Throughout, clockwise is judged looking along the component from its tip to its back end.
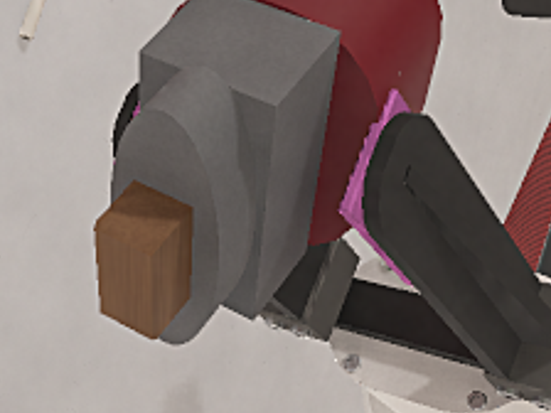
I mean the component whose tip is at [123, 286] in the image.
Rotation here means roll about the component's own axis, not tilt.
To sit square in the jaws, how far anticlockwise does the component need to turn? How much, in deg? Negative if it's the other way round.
16.4
